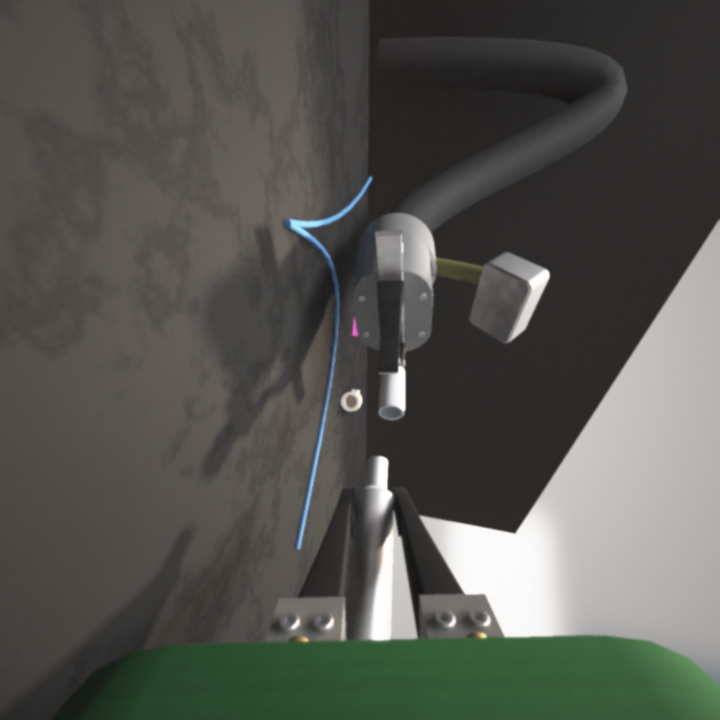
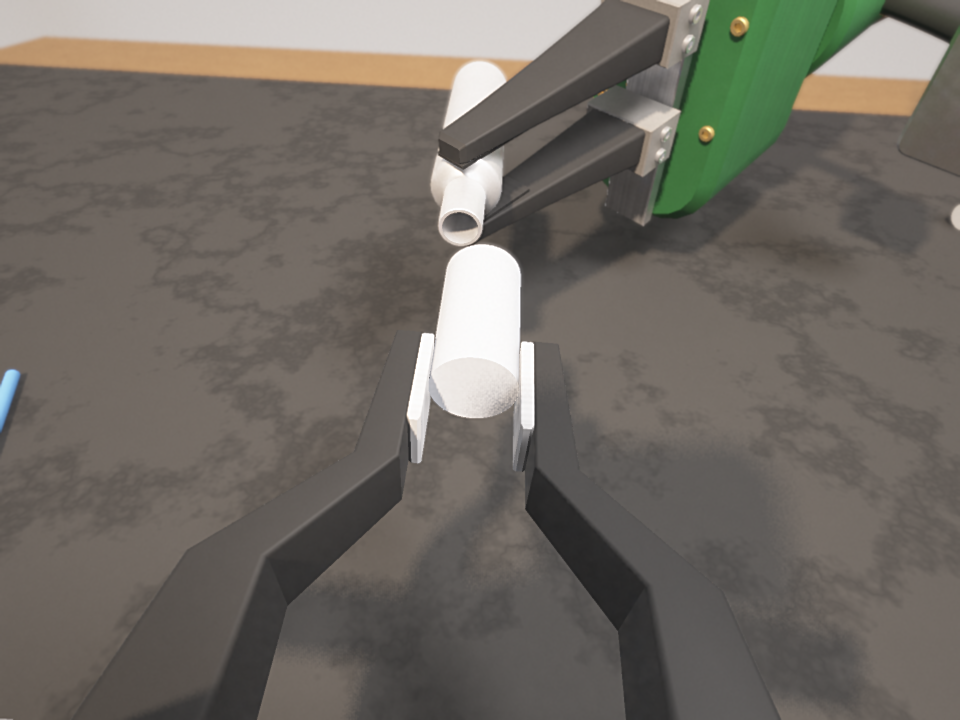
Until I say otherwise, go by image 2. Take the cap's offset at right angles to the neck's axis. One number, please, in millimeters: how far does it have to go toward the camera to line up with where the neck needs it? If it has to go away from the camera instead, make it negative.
-6.7 mm
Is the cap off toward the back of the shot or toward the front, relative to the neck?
Toward the front
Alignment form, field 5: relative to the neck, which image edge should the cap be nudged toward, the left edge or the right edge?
Left edge
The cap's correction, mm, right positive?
-6.1 mm
